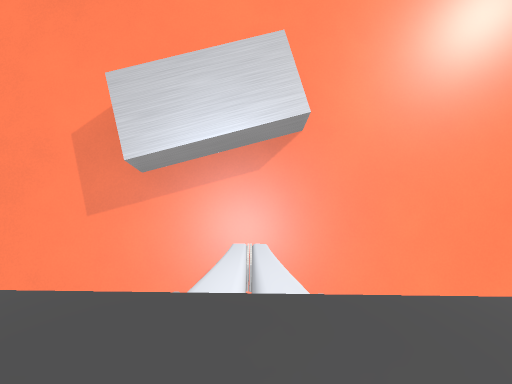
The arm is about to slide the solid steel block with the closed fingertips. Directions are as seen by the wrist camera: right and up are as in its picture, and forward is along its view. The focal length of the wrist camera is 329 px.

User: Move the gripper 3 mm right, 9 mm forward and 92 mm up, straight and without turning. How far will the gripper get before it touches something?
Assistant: About 43 mm

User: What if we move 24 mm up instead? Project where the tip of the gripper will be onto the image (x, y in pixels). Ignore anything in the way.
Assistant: (249, 194)
